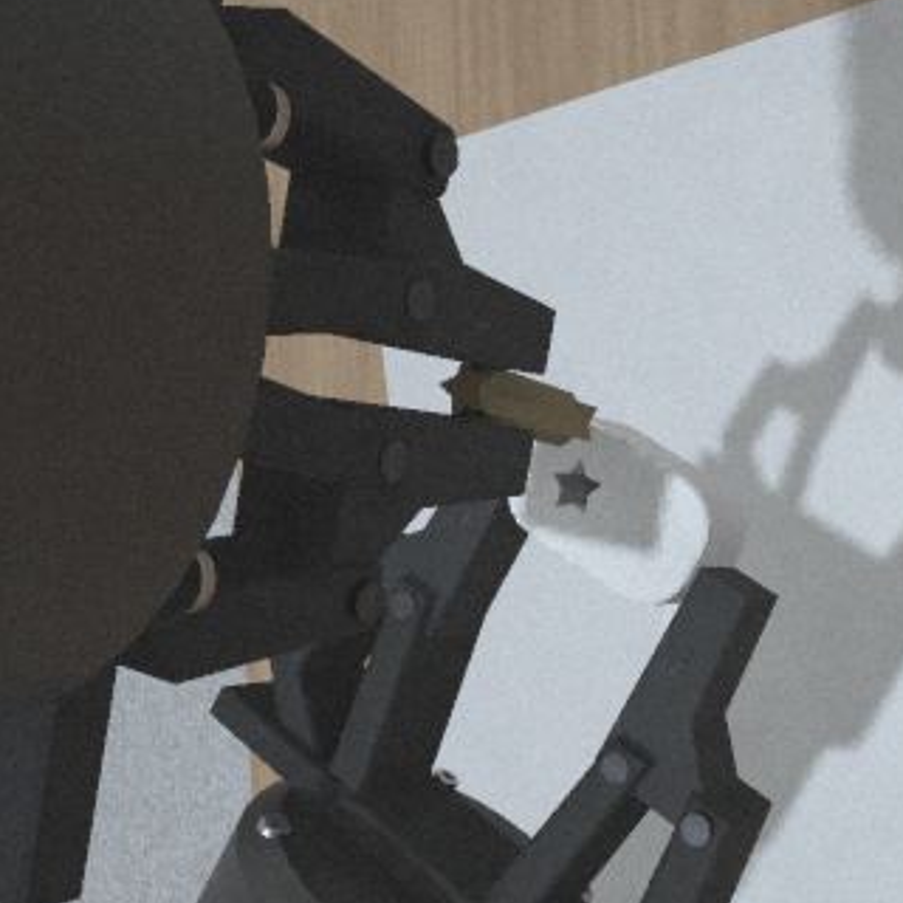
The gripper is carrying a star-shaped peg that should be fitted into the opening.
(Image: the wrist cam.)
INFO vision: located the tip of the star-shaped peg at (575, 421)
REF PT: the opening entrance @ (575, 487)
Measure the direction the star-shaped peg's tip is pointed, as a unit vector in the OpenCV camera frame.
[0.37, 0.10, 0.92]
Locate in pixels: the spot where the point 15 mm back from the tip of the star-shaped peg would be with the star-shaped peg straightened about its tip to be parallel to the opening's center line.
(521, 410)
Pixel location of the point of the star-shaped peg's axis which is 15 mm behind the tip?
(524, 406)
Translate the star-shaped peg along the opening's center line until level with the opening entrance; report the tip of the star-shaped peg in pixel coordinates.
(587, 424)
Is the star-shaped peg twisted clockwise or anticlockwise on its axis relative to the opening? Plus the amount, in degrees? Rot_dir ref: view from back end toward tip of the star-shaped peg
anticlockwise, 19°
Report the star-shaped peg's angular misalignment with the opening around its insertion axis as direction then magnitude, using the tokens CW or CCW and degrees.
CCW 19
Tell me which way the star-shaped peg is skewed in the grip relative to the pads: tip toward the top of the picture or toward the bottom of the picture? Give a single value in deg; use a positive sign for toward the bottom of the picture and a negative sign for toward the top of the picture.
+4
